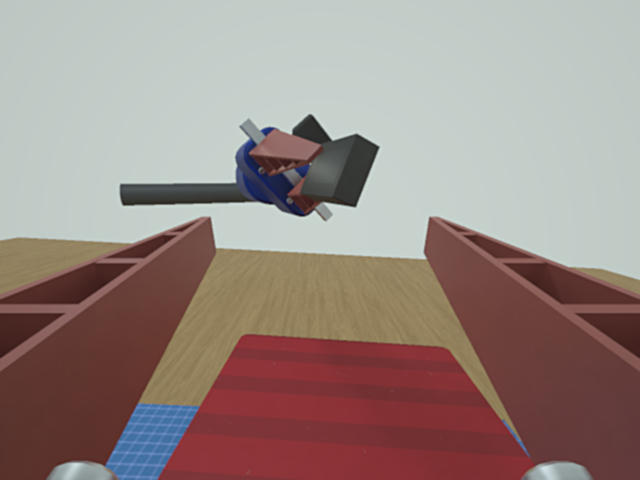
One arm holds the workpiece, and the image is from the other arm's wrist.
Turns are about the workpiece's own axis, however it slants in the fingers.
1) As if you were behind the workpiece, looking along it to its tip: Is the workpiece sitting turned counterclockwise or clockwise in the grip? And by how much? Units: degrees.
24 deg clockwise

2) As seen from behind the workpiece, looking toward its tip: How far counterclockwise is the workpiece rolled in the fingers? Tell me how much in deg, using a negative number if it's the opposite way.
-24

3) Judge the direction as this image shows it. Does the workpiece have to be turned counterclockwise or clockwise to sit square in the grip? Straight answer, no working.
clockwise

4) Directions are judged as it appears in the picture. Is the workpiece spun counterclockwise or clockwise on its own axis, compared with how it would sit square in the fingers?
counterclockwise

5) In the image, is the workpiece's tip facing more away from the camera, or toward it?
toward
